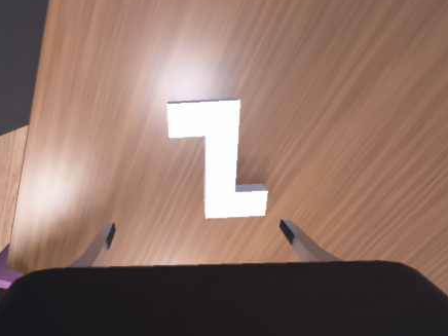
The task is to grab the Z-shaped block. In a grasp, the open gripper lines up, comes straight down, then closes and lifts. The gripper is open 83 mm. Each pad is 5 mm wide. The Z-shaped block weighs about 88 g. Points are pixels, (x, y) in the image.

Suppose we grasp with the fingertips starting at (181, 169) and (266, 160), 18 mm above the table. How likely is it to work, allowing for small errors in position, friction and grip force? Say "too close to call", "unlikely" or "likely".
too close to call
